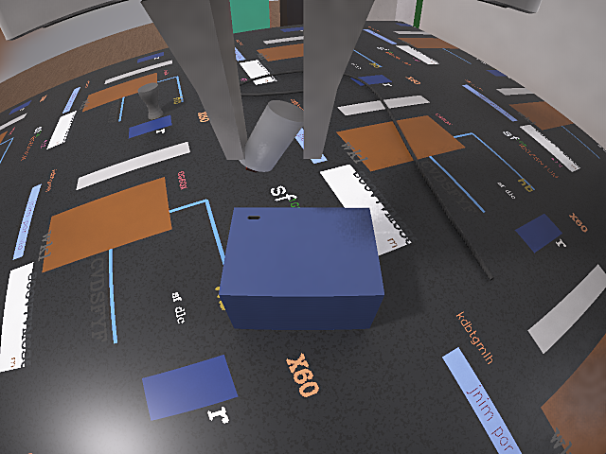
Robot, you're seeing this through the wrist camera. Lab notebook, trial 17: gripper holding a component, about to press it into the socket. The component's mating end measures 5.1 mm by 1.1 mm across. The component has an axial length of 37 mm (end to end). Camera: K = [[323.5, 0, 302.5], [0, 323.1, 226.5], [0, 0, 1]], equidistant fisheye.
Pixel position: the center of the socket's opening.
(253, 217)

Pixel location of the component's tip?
(251, 170)

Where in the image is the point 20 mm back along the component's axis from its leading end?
(269, 141)

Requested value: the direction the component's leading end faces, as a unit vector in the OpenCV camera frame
[-0.45, 0.40, 0.80]

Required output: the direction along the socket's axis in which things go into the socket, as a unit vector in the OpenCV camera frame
[0.00, 0.65, 0.76]

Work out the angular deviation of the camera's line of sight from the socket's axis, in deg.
43 deg

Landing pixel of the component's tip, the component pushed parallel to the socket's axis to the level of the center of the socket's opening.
(258, 218)

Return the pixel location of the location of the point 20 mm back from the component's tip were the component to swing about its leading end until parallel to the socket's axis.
(245, 129)

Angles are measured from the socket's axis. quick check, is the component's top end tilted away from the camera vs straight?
no

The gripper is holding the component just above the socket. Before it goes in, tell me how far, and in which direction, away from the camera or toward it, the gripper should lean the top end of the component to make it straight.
20 degrees, away from the camera

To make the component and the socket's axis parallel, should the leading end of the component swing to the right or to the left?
right

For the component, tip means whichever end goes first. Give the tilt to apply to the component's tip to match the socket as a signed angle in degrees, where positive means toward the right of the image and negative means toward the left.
+23°

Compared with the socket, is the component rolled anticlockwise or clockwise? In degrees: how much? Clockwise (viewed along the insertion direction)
Unclear from this view: probably between 4 deg clockwise and 26 deg anticlockwise. A closer look or another angle would help.

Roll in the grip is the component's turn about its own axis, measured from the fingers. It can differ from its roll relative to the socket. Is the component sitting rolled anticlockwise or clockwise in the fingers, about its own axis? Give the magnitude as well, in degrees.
Unclear from this view: probably between 5 deg clockwise and 25 deg anticlockwise. A closer look or another angle would help.

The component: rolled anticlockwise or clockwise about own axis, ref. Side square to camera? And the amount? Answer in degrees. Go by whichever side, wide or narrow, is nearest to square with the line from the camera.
Hard to tell from this view: probably between 8 deg anticlockwise and 38 deg anticlockwise. I'd look again from closer, or from another side.

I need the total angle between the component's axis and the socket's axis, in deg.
30 deg
